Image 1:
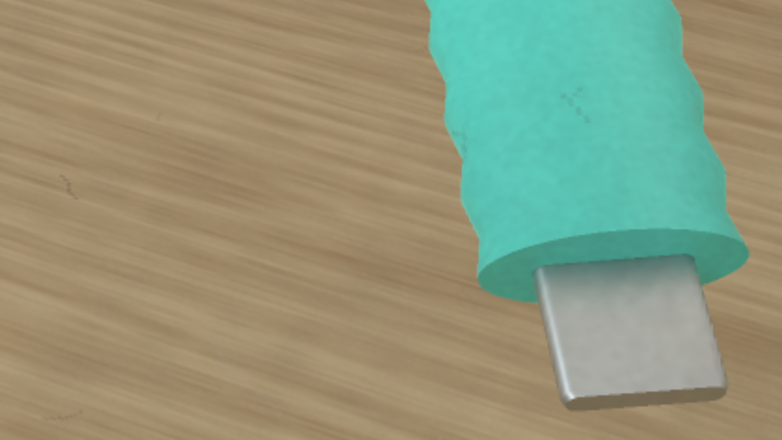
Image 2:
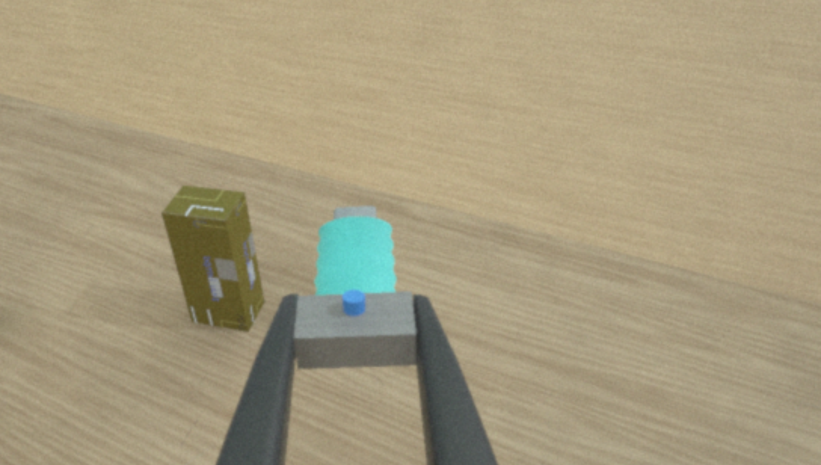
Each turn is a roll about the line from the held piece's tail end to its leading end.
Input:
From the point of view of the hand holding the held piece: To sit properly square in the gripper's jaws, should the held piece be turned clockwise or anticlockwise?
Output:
Clockwise
